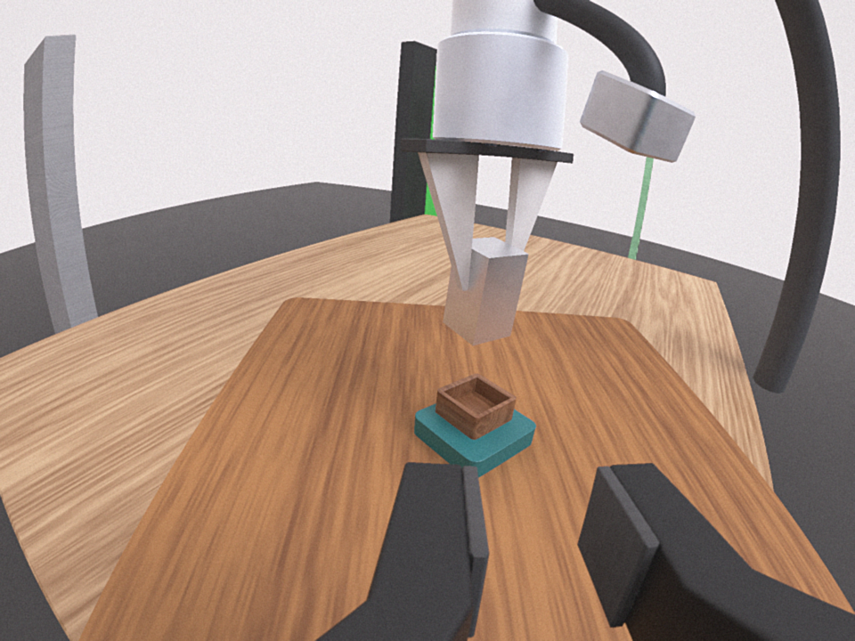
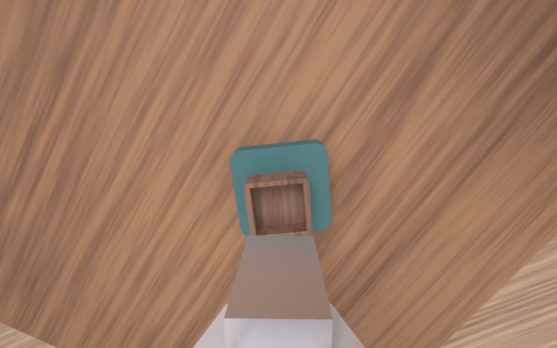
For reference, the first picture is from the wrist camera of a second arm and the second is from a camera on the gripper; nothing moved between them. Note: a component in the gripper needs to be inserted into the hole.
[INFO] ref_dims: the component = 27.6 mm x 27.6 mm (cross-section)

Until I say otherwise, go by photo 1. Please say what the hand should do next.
Tilt the component's tail end 3° left and 2° away from the camera, pivoting on its tip. Turn it 6° counterclockwise, as seen from its tail end. Shift the component 0.0057 m right and 0.0050 m towards the camera. Then push it straight in.
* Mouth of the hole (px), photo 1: (477, 394)
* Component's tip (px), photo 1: (476, 329)
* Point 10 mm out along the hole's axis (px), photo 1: (479, 379)
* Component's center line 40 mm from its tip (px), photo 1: (489, 262)
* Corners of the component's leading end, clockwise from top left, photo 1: (442, 322), (479, 314), (510, 335), (472, 345)
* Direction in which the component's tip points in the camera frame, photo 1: [-0.12, 0.88, 0.46]
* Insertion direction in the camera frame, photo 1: [-0.07, 0.91, 0.42]
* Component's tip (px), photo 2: (280, 265)
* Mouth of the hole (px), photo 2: (279, 211)
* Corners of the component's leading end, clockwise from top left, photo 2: (247, 235), (313, 236), (311, 294), (248, 293)
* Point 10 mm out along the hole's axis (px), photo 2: (278, 218)
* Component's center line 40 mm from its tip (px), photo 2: (278, 338)
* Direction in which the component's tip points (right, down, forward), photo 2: [0.02, -0.22, 0.97]
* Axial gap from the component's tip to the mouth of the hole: 0.0399 m
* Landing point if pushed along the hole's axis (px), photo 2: (280, 223)
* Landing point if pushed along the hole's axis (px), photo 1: (468, 388)
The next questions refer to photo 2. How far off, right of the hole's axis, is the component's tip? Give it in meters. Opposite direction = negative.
0.0008
